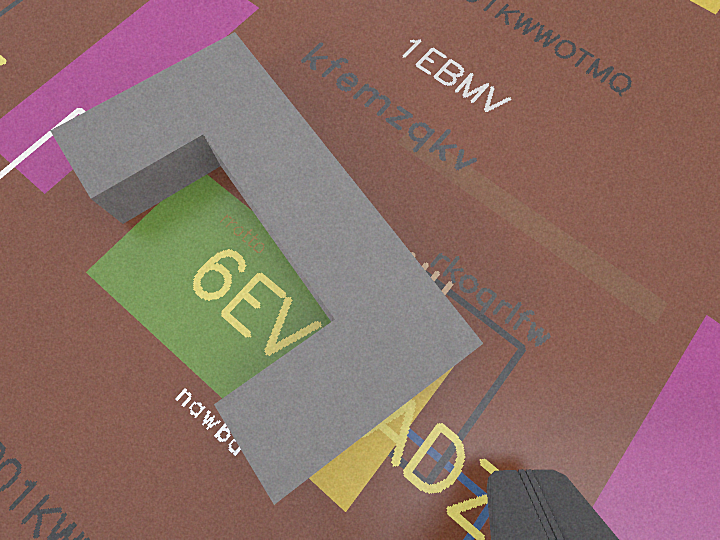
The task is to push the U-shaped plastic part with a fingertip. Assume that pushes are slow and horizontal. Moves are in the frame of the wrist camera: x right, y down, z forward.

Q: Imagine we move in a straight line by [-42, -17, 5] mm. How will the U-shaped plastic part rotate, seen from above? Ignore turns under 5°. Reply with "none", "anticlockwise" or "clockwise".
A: clockwise
